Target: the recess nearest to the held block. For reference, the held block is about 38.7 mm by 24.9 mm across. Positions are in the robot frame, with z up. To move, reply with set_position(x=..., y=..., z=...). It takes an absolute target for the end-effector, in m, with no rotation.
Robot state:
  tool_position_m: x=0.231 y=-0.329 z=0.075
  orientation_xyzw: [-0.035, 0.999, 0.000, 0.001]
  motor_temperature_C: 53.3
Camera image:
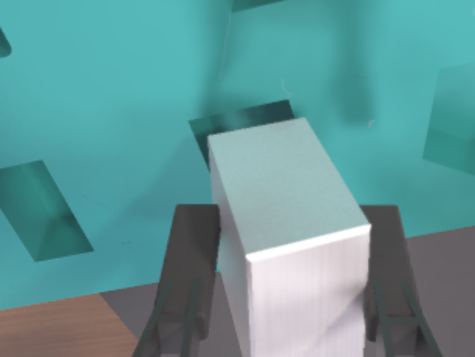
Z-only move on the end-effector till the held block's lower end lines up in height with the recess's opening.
set_position(x=0.231, y=-0.329, z=0.069)

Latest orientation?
[-0.035, 0.999, 0.000, 0.001]
